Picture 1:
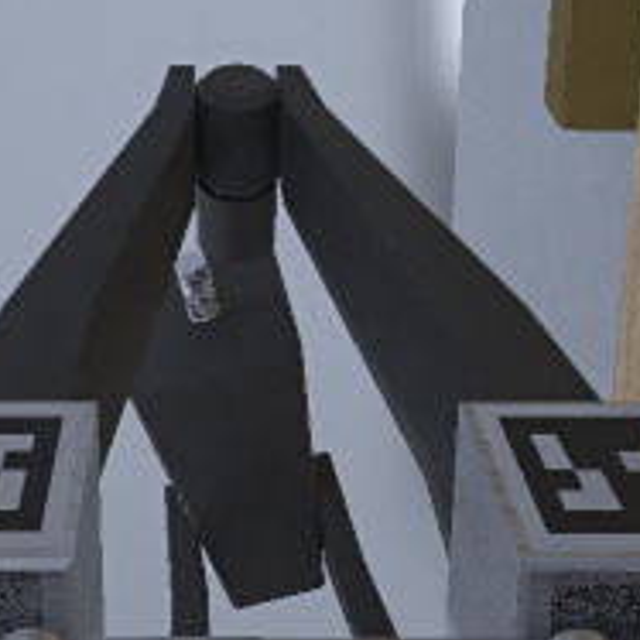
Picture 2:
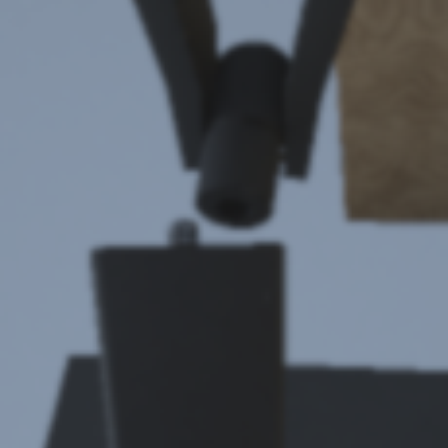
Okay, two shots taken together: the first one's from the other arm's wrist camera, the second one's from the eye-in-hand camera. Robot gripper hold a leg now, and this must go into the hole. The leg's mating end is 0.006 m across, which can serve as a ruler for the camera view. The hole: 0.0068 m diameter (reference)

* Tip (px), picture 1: (190, 261)
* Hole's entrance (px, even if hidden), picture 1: (235, 239)
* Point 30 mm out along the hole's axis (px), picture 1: (234, 363)
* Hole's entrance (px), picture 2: (233, 209)
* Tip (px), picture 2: (182, 226)
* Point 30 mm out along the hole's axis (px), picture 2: (207, 360)
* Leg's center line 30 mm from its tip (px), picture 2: (190, 382)
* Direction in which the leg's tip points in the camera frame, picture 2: [-0.04, -0.93, 0.36]
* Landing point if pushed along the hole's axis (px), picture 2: (187, 204)
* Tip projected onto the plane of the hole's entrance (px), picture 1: (190, 240)

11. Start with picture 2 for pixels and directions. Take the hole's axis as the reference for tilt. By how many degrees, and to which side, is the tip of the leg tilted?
12° to the left

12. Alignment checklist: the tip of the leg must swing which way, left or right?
right

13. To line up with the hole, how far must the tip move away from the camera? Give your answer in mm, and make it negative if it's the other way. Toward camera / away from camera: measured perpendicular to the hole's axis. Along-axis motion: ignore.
-0.9

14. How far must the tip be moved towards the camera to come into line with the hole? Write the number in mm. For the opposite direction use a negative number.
0.9
